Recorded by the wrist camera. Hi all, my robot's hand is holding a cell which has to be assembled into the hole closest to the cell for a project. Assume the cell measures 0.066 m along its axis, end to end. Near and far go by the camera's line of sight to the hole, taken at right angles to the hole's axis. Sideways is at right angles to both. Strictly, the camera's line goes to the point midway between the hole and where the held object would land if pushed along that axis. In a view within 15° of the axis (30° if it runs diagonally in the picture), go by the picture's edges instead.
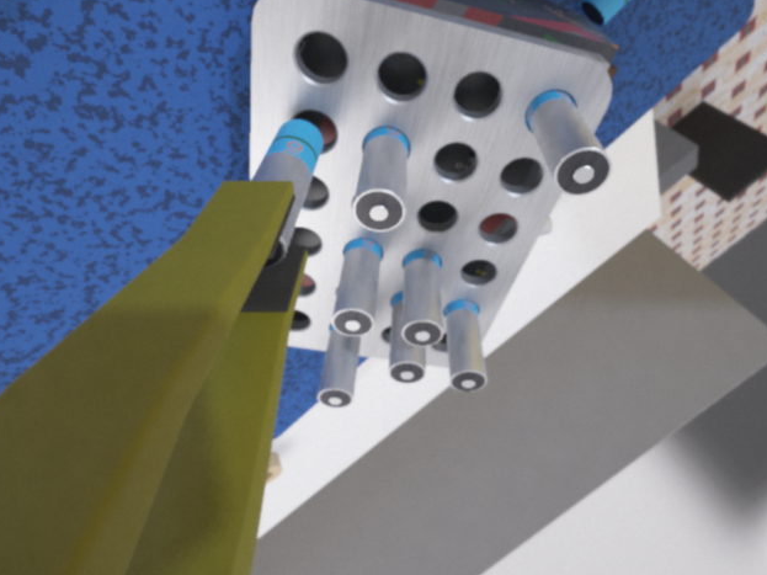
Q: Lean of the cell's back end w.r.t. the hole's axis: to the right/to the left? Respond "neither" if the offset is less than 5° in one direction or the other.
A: neither

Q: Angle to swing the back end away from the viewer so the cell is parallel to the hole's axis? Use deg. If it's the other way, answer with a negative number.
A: 0
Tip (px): [300, 140]
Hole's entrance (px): [313, 133]
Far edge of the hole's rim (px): [305, 151]
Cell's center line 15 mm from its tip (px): [292, 158]
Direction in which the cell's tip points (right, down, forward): [0.00, -0.62, 0.78]
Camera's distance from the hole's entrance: 19.3 cm
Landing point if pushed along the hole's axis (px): [303, 133]
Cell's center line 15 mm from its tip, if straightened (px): [292, 158]
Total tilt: 0°
